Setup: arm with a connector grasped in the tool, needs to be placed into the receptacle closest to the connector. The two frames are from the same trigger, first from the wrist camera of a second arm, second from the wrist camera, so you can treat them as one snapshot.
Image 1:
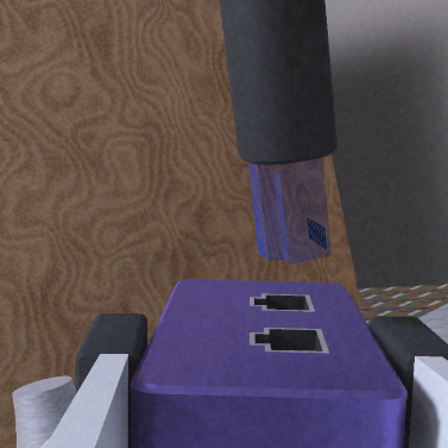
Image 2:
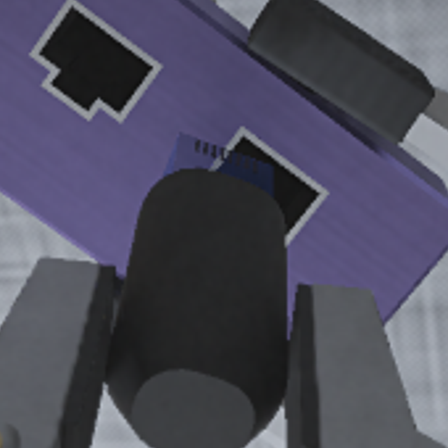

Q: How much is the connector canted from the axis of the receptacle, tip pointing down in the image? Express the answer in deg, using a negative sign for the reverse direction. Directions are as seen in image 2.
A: -11.2
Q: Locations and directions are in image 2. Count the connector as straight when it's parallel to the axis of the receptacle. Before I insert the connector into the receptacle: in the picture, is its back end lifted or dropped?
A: Dropped
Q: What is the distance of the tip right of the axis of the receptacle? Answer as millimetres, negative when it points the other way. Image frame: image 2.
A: -5
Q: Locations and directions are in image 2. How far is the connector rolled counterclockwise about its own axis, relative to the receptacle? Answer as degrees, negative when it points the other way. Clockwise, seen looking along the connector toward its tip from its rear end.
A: +15.8
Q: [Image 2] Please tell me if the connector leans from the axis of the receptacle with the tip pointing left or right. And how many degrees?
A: Left, 0.9 degrees
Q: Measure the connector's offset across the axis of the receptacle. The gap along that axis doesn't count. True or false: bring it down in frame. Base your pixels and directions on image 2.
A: True
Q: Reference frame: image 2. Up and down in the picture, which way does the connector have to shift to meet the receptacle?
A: Down
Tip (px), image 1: (297, 251)
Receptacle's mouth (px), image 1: (294, 339)
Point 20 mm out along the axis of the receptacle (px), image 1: (299, 204)
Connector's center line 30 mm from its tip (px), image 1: (276, 49)
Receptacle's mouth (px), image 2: (264, 186)
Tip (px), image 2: (216, 172)
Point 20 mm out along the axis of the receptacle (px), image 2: (260, 227)
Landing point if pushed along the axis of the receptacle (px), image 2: (222, 151)
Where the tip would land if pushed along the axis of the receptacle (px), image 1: (295, 328)
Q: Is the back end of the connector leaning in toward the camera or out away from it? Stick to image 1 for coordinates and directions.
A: toward
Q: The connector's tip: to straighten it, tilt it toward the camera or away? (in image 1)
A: Toward, by 8.1°.
